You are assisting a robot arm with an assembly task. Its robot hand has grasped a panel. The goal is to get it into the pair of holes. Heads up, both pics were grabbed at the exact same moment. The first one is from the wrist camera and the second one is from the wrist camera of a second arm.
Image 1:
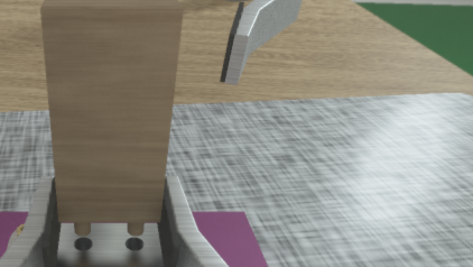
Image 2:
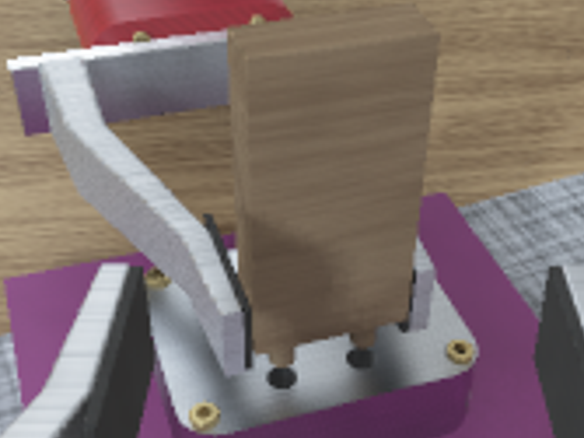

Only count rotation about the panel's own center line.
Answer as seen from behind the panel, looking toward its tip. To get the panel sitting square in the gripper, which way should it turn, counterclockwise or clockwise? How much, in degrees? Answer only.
0°
